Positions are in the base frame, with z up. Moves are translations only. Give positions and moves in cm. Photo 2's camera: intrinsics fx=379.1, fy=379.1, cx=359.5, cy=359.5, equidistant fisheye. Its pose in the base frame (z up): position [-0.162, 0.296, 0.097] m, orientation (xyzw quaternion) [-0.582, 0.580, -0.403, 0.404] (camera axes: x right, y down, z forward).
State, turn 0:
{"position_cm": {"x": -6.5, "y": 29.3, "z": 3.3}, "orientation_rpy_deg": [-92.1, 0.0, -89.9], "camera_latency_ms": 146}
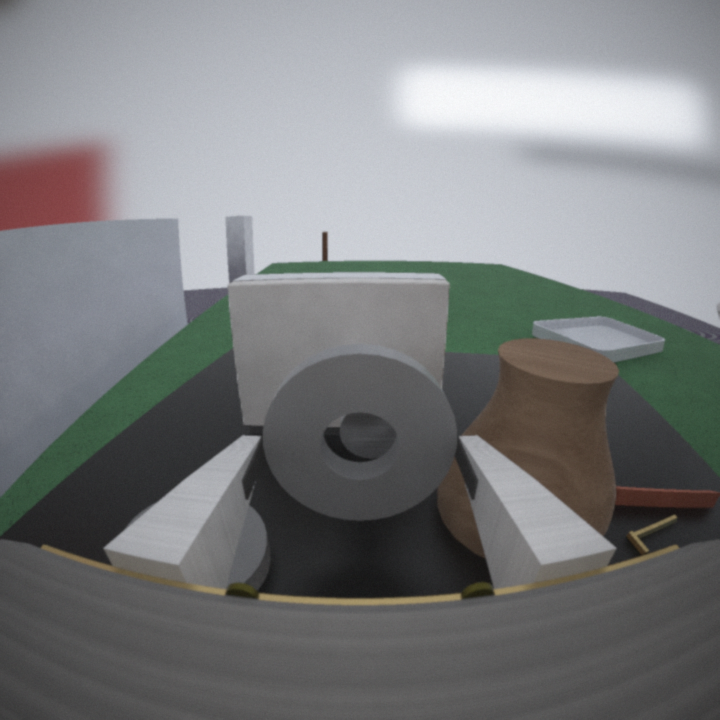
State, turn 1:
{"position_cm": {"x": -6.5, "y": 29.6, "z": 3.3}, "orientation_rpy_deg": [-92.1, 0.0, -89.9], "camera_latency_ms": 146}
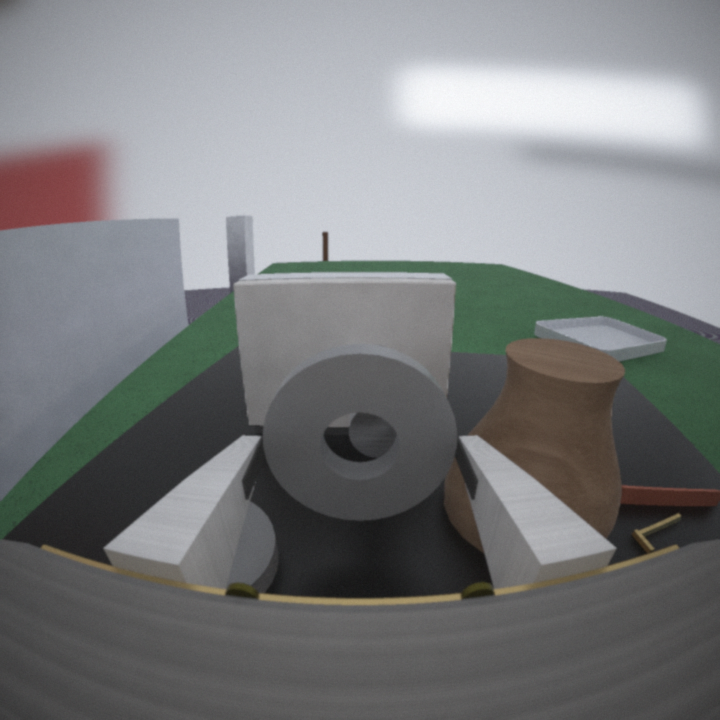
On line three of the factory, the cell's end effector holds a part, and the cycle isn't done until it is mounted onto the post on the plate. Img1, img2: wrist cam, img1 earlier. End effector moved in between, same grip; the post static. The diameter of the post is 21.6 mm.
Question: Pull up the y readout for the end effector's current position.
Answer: 29.6
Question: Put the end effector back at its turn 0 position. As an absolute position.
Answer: {"x": -6.5, "y": 29.3, "z": 3.3}
